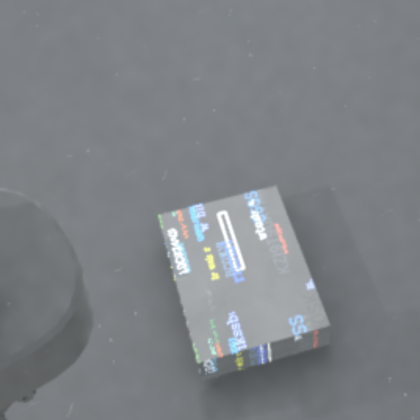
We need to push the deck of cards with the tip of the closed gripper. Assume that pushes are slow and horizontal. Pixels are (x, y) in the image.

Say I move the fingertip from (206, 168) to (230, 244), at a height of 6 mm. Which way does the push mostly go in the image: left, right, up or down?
down

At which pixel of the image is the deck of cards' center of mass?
(241, 277)

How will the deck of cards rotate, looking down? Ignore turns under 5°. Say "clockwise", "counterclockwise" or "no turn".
no turn
